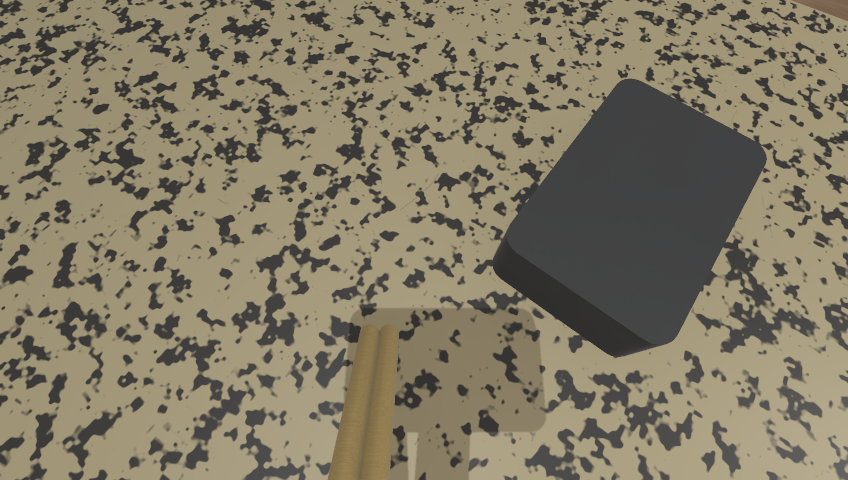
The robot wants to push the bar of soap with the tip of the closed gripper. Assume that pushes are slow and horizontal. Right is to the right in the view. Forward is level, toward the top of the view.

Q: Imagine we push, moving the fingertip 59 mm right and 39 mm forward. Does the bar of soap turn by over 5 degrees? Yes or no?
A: Yes
